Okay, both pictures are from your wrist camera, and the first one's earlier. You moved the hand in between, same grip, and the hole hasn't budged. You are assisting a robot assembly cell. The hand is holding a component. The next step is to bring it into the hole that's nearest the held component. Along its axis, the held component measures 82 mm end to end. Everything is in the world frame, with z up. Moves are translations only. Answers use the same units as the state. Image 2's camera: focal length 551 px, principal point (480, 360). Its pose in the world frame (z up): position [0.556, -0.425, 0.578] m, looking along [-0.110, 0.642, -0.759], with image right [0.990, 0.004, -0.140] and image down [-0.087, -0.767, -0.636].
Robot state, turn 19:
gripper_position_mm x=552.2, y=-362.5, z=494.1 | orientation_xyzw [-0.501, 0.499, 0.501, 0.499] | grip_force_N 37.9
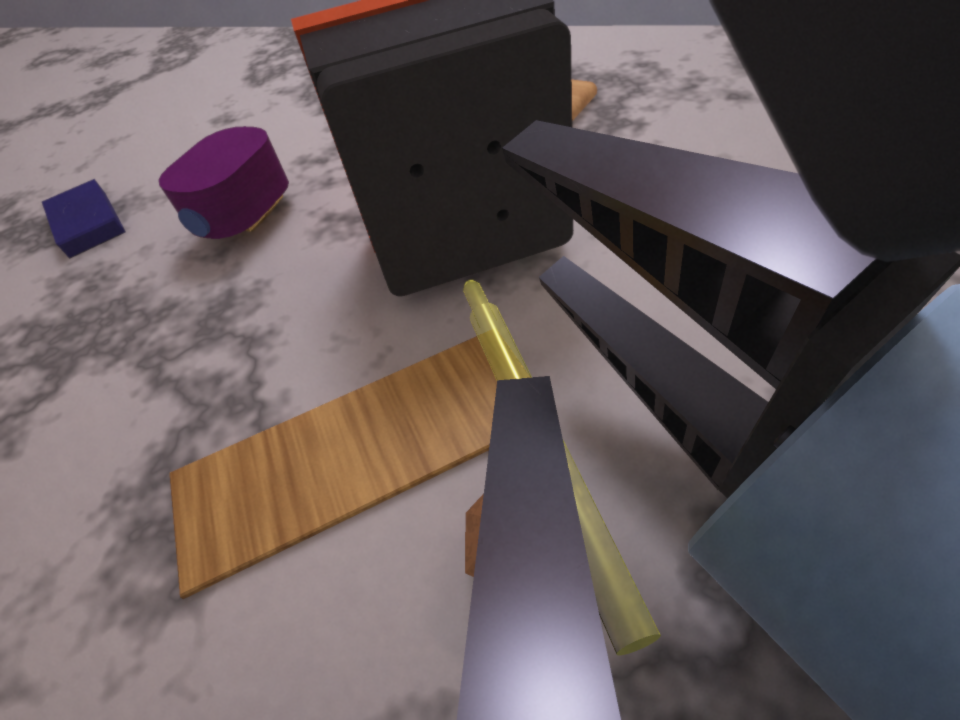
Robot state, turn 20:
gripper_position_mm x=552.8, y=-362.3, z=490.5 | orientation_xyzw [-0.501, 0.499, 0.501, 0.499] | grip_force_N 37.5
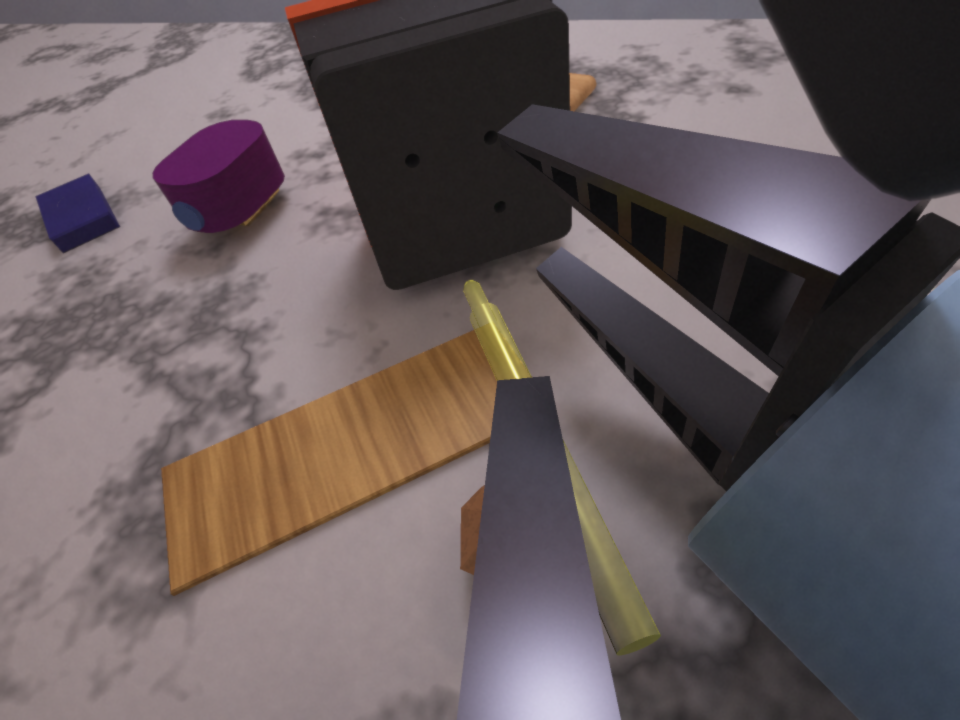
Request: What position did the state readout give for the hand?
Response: x=552.8, y=-362.3, z=490.5

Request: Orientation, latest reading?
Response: [-0.501, 0.499, 0.501, 0.499]

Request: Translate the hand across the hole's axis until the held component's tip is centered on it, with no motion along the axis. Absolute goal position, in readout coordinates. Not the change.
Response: x=552.7, y=-362.3, z=490.5

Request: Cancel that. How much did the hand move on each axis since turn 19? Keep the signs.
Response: x=0.6, y=0.2, z=-3.6
